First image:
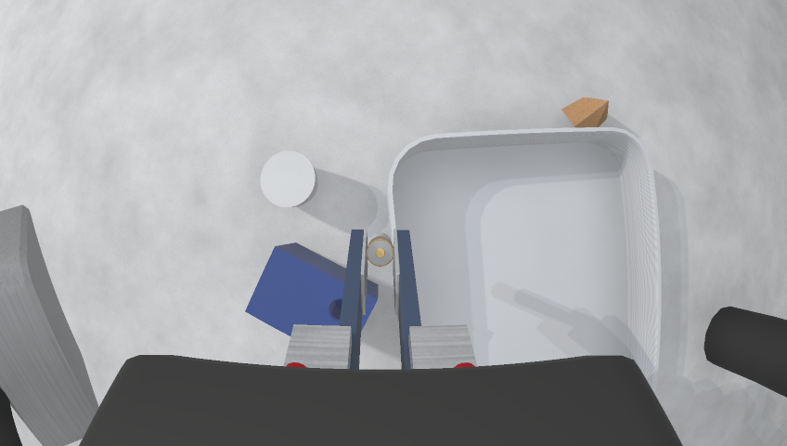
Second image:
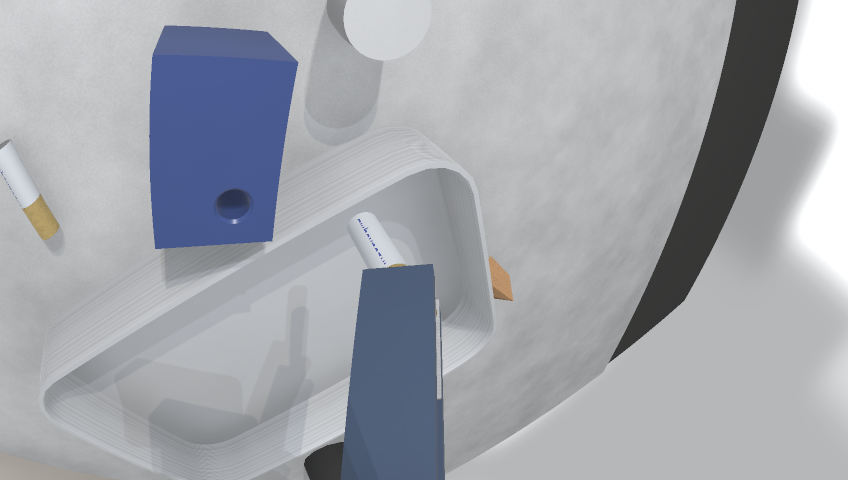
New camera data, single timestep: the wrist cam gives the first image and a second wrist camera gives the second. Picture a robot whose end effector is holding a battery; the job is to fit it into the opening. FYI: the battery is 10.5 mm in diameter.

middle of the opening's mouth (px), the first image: (341, 310)
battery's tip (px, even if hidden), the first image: (380, 243)
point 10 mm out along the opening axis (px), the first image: (339, 314)
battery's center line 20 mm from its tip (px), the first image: (380, 247)
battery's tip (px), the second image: (362, 224)
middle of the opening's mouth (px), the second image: (233, 206)
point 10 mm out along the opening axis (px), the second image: (238, 224)
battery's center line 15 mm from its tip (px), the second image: (378, 252)
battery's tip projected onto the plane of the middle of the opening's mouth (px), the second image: (351, 208)
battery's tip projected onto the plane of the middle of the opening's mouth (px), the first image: (380, 242)
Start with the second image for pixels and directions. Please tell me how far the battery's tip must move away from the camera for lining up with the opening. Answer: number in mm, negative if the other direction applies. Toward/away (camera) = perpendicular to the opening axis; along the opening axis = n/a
-21.8
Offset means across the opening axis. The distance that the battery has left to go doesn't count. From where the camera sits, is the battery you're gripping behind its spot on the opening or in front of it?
Behind
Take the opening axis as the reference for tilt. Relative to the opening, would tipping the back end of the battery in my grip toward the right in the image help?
Yes
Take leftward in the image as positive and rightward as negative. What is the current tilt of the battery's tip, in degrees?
-2°
